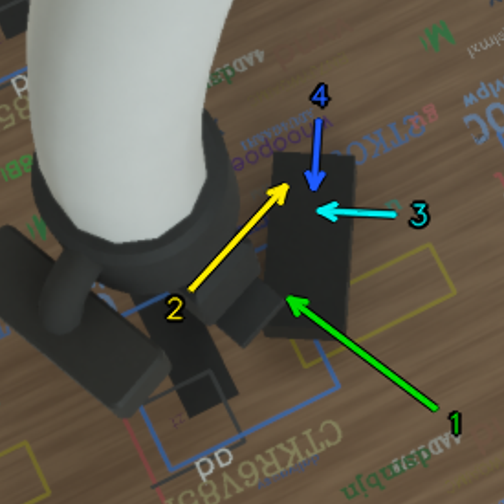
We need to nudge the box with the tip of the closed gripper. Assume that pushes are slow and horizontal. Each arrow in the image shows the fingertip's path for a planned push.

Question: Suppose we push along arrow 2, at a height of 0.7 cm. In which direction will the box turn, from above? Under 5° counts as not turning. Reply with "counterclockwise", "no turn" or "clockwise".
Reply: clockwise
